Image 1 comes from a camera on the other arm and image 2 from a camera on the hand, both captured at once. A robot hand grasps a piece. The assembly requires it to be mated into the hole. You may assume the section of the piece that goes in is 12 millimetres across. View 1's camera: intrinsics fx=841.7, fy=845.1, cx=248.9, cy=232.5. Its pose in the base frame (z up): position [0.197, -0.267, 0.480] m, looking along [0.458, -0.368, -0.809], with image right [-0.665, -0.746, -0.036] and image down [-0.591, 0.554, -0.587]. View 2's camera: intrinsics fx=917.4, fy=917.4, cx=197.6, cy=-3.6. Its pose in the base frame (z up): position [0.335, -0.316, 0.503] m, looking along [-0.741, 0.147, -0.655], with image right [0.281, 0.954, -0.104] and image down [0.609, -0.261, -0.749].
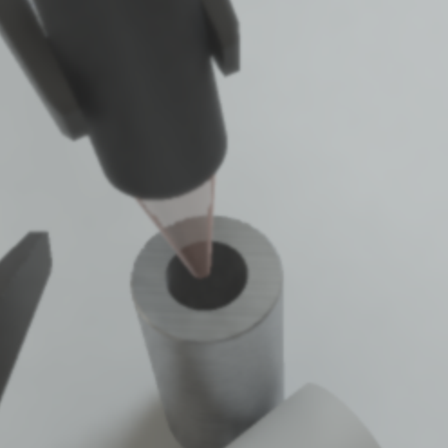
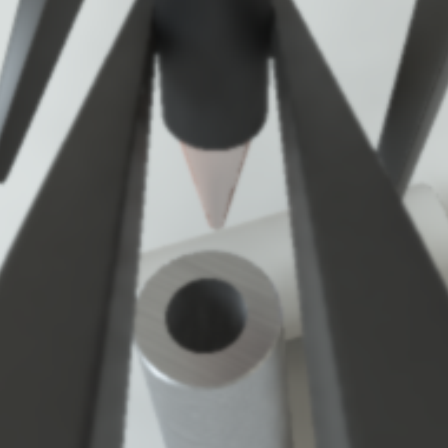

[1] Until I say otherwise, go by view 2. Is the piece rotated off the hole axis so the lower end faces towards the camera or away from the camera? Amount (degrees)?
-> away, 1 degree
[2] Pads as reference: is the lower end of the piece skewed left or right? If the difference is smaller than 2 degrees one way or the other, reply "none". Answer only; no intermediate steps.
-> none
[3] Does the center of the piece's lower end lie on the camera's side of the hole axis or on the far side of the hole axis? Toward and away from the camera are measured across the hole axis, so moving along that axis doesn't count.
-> far side
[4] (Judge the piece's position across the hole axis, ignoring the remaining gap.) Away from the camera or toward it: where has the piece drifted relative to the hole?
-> Away from it
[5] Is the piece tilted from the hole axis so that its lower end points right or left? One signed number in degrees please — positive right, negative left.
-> -5
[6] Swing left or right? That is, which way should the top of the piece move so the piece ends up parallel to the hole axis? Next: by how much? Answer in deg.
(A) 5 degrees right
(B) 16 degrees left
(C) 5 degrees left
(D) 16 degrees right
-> C
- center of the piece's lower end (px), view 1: (201, 270)
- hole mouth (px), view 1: (206, 274)
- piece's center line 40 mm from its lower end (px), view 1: (136, 59)
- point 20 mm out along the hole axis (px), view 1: (195, 195)
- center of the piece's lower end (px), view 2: (216, 223)
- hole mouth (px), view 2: (206, 314)
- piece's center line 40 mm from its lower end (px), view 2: (213, 37)
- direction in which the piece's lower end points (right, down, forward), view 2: [0.02, 0.75, 0.66]
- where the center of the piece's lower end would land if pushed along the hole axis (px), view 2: (223, 271)
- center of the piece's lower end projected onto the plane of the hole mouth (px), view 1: (208, 320)
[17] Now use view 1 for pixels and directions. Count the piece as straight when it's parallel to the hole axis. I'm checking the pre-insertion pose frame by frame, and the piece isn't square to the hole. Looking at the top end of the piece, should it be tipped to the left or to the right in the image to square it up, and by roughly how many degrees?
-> To the right, about 5°
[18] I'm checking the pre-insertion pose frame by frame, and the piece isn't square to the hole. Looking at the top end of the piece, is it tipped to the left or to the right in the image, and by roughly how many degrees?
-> To the left, about 5°
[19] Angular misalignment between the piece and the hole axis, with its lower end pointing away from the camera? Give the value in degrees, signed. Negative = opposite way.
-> 1
